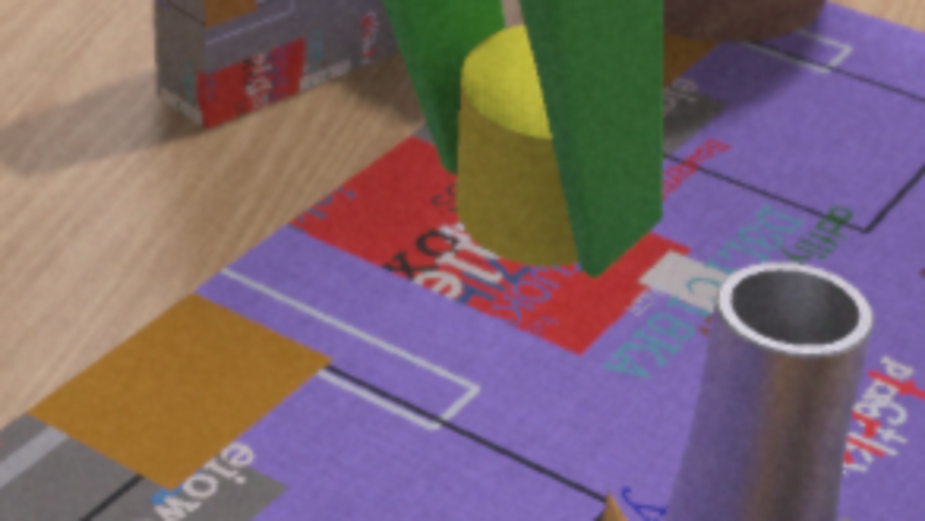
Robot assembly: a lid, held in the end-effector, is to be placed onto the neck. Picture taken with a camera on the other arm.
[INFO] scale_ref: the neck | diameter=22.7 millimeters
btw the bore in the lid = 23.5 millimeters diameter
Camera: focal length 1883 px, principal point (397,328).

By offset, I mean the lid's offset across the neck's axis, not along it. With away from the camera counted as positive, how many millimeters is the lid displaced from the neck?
13.3 mm
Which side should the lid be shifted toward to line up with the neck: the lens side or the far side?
the lens side
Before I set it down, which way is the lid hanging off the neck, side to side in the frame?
Left
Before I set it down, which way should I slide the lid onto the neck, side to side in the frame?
Right
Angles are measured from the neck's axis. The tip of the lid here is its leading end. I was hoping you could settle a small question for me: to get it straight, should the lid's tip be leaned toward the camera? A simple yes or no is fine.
Yes
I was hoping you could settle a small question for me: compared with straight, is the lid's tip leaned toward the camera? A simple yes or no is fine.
No
